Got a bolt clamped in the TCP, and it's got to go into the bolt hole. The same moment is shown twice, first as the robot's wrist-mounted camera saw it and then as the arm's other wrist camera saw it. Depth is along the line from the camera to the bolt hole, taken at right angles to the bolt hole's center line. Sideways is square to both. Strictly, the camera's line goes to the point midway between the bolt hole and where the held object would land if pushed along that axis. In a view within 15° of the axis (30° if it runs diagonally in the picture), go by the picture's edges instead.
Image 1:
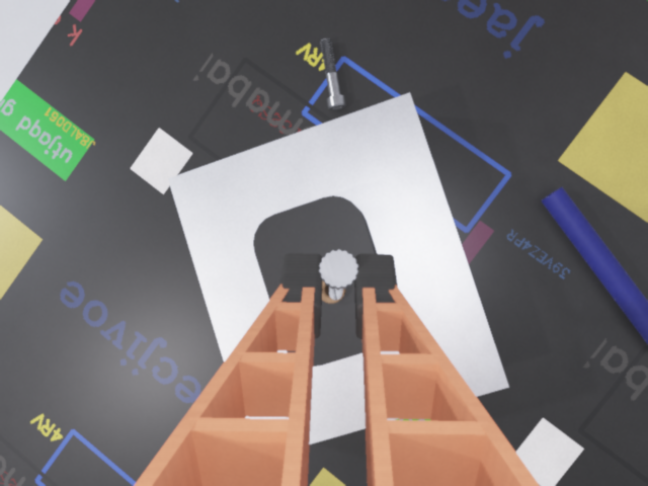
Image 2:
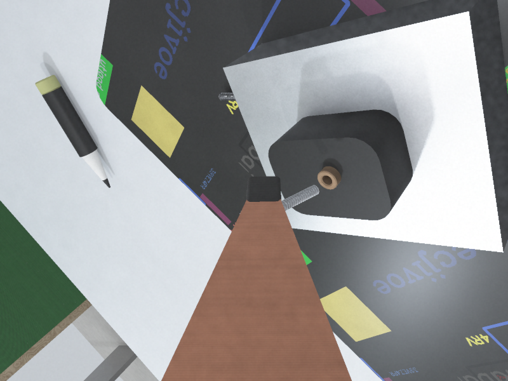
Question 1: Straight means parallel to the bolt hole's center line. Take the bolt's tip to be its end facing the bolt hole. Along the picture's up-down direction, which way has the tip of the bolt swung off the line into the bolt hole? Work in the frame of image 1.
Downward

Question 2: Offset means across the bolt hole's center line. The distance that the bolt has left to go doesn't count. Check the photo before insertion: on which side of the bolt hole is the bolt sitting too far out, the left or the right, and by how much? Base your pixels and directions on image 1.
The right, 2.6 mm

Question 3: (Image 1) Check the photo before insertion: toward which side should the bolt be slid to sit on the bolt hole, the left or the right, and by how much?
The left, 2.6 mm

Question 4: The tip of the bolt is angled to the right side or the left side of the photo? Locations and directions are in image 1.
It is angled to the left side.

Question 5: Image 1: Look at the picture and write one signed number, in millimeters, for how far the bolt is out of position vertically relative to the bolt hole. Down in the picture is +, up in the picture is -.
+0.6 mm

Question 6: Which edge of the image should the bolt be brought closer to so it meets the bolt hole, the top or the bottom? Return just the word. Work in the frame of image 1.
top
